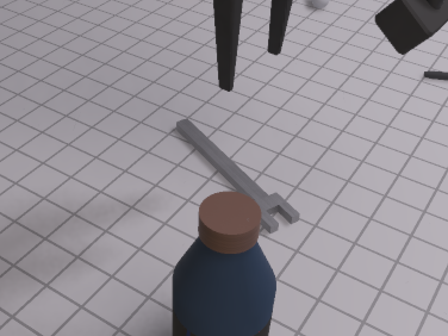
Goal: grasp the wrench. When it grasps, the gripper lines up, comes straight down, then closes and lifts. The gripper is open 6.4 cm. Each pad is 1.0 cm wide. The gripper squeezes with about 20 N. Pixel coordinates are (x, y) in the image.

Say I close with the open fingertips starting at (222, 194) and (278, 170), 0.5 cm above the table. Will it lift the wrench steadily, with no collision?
Yes
